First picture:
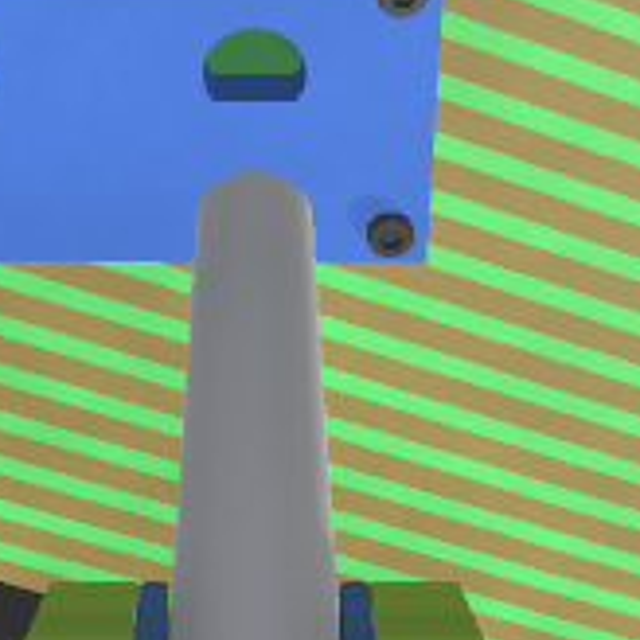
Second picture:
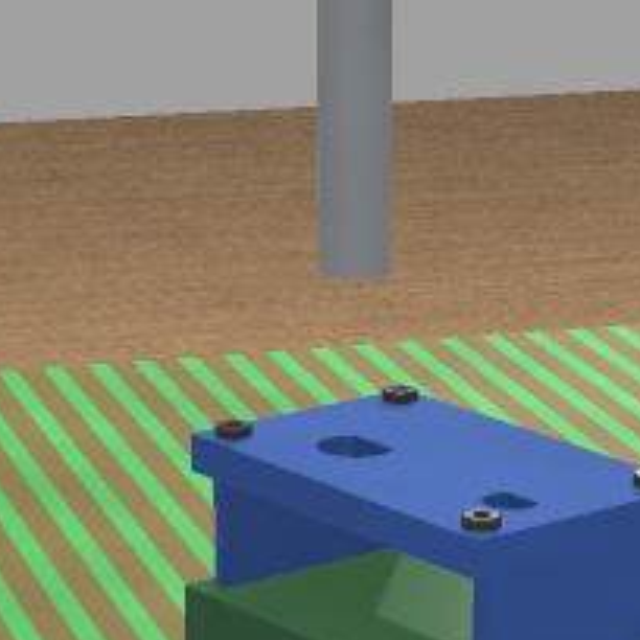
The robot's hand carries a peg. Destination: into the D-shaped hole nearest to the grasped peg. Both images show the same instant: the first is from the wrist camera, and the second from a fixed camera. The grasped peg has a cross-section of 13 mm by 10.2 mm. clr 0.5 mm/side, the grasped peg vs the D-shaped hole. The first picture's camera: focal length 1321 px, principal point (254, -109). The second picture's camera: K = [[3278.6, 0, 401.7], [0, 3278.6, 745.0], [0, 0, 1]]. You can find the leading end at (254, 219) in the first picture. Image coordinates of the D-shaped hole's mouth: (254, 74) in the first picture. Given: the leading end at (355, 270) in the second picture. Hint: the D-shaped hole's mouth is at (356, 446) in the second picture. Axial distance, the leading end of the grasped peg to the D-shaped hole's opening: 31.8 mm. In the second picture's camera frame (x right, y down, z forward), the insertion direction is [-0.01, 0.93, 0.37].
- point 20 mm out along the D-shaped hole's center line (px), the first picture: (254, 159)
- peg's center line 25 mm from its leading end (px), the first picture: (254, 382)
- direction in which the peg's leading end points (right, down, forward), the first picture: [0.00, -0.39, 0.92]
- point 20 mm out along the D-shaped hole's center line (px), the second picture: (356, 336)
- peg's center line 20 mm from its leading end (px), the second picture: (355, 156)
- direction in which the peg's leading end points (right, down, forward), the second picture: [0.00, 0.93, 0.36]
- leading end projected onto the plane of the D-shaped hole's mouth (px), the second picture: (355, 446)
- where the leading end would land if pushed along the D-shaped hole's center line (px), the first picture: (254, 73)
